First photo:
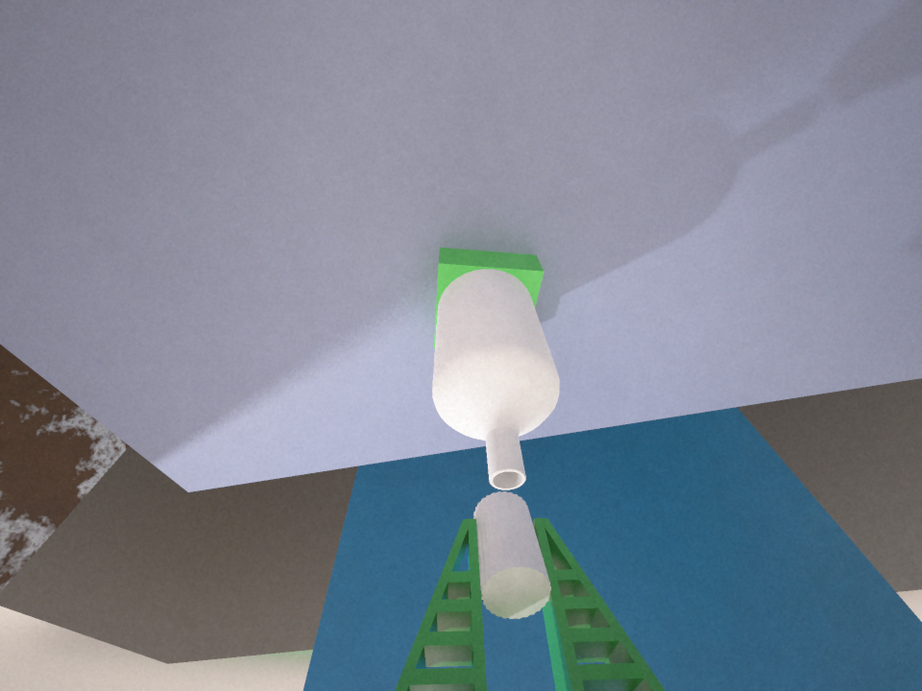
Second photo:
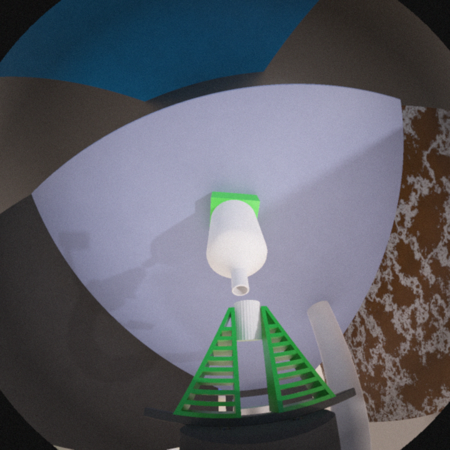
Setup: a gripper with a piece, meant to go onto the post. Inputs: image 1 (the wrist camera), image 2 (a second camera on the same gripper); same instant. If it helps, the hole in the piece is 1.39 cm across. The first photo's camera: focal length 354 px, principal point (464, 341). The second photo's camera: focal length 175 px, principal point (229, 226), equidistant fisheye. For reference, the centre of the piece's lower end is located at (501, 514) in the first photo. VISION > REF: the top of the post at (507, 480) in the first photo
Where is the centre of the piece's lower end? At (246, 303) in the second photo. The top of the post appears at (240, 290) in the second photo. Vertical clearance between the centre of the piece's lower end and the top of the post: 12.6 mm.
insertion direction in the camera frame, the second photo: [-0.03, -0.49, 0.87]
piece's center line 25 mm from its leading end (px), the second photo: (248, 337)
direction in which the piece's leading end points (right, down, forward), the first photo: [-0.05, -0.29, 0.95]

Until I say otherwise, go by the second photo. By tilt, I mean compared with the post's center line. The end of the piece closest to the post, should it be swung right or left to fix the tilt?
It should be swung left.

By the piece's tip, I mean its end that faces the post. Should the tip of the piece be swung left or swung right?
It should be swung left.

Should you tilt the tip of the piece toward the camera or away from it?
away

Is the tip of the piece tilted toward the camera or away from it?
toward
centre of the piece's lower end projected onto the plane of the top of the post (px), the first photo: (497, 480)
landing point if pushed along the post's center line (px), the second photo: (245, 290)
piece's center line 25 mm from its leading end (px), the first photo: (514, 584)
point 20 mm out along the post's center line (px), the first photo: (515, 537)
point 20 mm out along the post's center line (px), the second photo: (242, 312)
